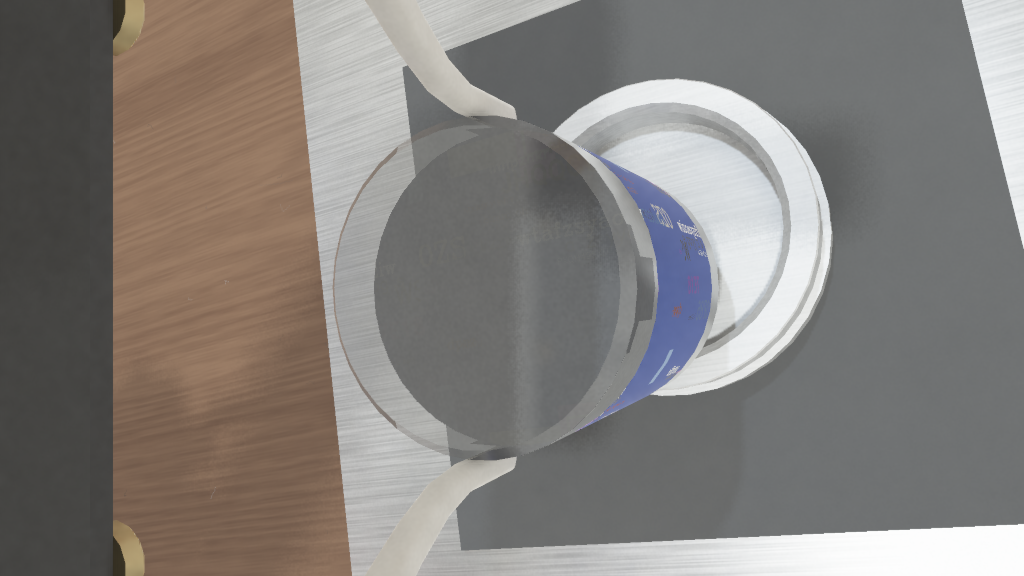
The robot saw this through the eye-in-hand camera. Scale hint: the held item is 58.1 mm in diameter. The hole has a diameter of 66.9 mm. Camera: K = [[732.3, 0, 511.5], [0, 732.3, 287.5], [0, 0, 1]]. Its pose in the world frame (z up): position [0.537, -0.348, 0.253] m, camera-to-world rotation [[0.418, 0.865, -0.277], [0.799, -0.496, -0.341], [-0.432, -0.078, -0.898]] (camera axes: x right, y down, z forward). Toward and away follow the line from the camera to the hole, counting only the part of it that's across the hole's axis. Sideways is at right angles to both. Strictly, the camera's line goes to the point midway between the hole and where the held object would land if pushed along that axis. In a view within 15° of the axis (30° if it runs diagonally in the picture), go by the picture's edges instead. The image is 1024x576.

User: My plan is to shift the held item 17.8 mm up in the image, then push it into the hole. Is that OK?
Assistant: No. Tilt the held item's tail end 4° up in the image, pivoting on its leading end. Then make that move, and slide it straight in.
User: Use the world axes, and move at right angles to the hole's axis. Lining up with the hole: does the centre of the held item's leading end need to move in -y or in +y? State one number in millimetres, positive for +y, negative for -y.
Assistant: 15.2
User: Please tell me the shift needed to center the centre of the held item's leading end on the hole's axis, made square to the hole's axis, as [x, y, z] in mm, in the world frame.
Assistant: [-9.4, 15.2, 0.0]
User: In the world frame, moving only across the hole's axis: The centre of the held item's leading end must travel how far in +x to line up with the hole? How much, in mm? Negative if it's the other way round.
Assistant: -9.4
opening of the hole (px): [649, 232]
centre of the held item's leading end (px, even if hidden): [604, 288]
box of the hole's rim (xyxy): [535, 110, 782, 357]
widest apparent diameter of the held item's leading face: 209 px
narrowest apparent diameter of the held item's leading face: 200 px
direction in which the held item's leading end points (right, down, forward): [0.43, 0.00, 0.90]
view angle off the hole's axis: 17°
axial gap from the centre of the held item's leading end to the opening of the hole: 11.1 mm
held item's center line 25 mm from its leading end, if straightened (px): [569, 279]
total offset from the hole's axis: 17.9 mm
